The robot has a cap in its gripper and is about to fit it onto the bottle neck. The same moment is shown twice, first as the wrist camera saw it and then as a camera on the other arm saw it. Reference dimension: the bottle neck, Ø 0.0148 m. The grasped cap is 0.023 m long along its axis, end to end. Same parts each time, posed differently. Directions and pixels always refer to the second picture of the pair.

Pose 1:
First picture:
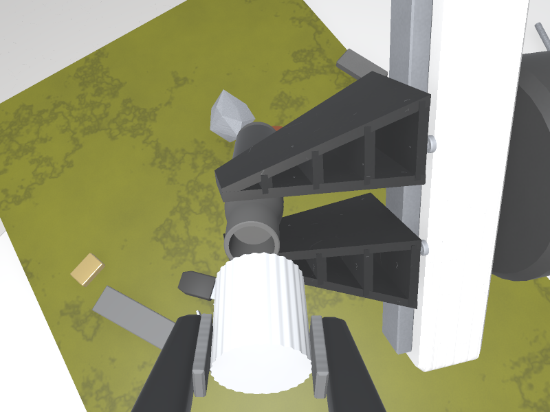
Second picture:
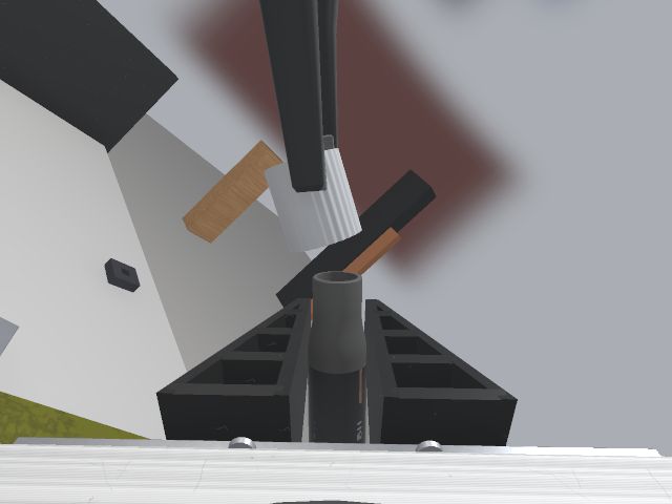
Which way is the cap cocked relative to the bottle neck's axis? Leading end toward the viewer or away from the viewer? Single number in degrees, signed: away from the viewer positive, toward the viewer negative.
0.2
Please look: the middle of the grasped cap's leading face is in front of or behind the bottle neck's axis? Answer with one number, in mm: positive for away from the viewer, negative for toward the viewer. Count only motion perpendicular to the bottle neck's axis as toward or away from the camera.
-2
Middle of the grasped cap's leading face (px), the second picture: (325, 240)
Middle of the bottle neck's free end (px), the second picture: (337, 276)

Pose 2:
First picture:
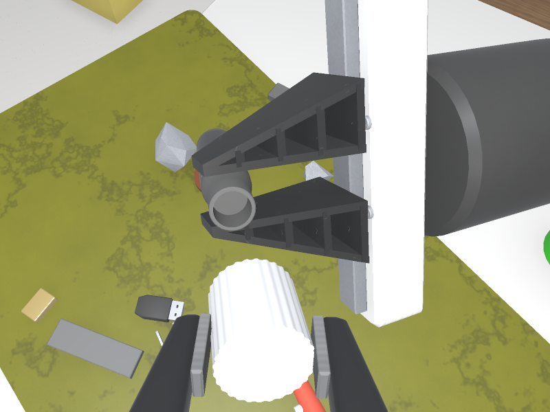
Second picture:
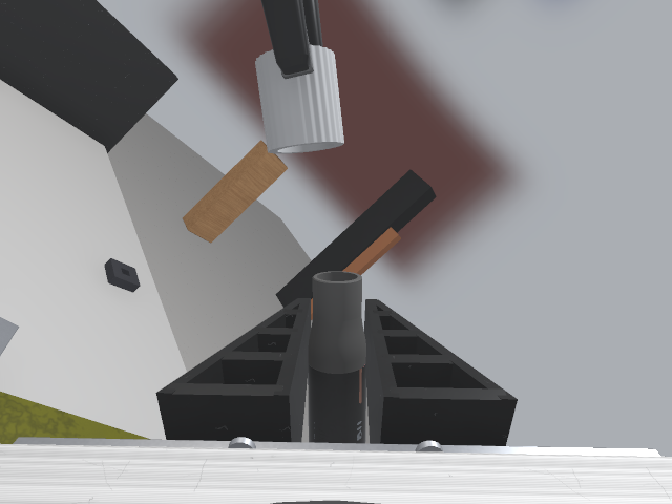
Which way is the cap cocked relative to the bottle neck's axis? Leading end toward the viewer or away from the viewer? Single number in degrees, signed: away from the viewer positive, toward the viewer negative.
-1.8
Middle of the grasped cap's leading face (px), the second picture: (306, 148)
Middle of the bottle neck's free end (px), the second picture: (337, 276)

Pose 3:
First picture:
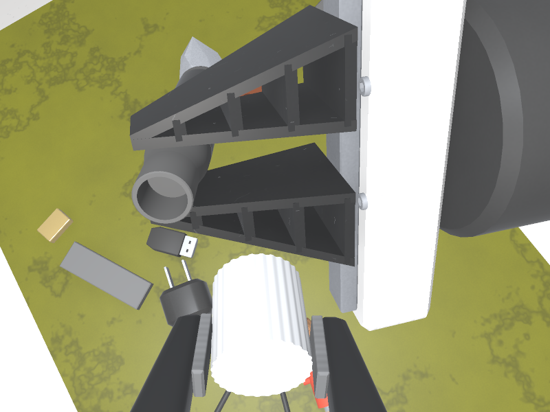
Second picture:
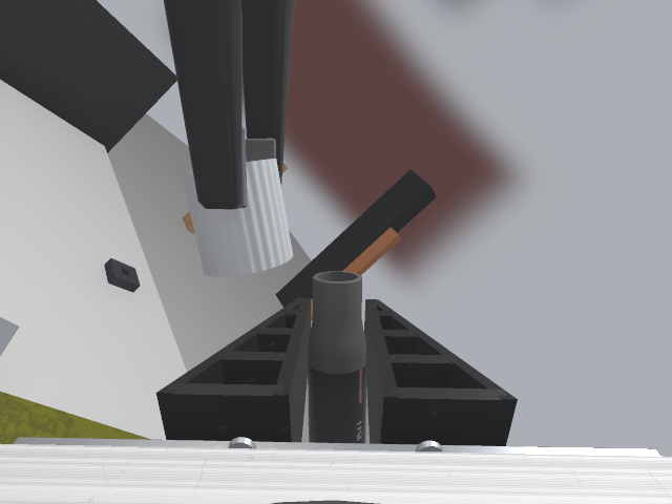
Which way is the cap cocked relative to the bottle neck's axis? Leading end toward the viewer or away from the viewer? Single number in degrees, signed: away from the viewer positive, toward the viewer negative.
2.6
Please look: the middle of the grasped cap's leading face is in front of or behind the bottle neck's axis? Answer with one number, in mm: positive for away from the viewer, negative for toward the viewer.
-19
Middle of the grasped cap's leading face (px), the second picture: (249, 263)
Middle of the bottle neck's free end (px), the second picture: (337, 276)
